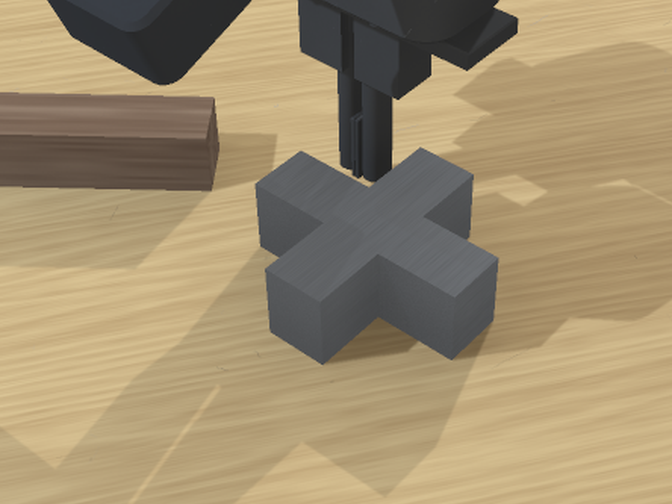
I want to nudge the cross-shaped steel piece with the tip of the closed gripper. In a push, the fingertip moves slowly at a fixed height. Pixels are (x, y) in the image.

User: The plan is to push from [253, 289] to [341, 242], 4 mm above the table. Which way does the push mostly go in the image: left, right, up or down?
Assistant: right

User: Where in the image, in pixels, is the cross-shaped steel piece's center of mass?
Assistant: [373, 251]

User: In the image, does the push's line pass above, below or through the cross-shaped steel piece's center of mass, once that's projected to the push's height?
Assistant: Above it

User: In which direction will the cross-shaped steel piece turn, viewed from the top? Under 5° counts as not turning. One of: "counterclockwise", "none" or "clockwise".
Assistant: clockwise
